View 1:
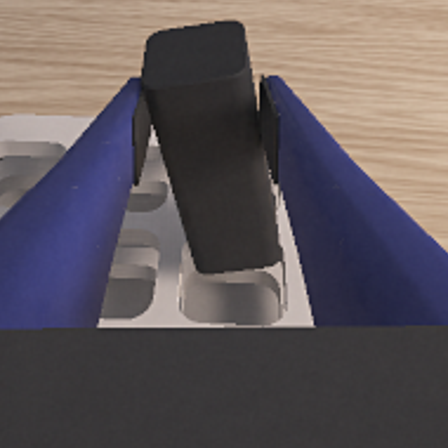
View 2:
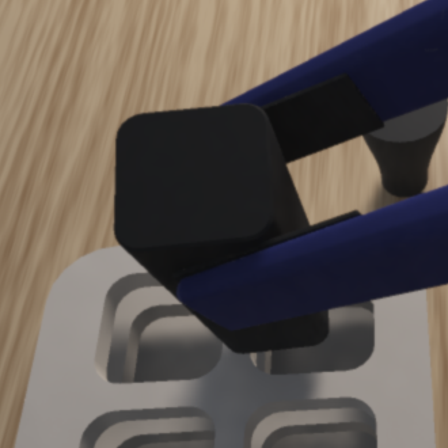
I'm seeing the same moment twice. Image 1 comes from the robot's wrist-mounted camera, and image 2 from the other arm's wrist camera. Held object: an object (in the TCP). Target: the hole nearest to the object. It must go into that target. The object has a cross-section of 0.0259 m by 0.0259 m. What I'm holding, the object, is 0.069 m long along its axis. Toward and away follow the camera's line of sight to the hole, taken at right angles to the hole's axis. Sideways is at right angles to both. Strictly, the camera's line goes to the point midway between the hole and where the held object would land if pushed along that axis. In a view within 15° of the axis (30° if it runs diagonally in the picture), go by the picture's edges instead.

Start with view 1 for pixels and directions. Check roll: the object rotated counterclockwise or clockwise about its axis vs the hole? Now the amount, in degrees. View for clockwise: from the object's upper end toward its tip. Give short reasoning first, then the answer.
Across its tip, its midline runs from (196, 241) to (276, 231)
Matched to the hole, that would run from (196, 239) to (276, 233)
So it's rolled about 3° counterclockwise
Final answer: counterclockwise, 3 deg
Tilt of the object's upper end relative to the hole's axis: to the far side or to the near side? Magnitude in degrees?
far side, 1 deg
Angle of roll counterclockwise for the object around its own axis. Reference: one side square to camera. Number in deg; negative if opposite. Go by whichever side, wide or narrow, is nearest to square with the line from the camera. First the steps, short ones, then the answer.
Across its tip, its midline runs from (196, 241) to (276, 231)
Square to the camera, that would run from (196, 245) to (275, 227)
So it's rolled about 8° clockwise
Final answer: -8
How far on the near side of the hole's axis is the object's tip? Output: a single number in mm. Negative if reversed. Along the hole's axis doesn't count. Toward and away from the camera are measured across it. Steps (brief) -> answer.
View 1: tip at (236, 236), hole at (232, 275)
View 2: tip at (276, 301), hole at (313, 316)
Let g be the gap along the axis, d the offset away from view 1's camera, and s the offset to the right in view 1
s ≈ 0.8 mm
In view 1 it looks 11.2 mm out along the axis: 0.58 g + 0.81 d = 11.2
In view 2 it looks -7.7 mm across the axis (right is positive): -0.96 d + 0.29 s = -7.7
Solving: g = 7.8 mm, d = 8.3 mm
Final answer: -8.3
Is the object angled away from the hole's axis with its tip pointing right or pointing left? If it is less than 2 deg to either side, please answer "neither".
right
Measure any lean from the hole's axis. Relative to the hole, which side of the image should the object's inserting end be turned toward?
Left
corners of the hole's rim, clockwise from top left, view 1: (184, 230), (283, 234), (288, 327), (174, 322)
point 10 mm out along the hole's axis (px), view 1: (233, 254)
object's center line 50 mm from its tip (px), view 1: (207, 111)
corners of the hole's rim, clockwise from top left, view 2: (255, 267), (373, 261), (375, 369), (247, 376)
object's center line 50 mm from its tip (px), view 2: (223, 220)
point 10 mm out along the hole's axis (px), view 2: (307, 298)
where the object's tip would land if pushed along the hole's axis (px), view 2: (281, 315)
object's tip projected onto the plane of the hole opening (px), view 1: (235, 252)
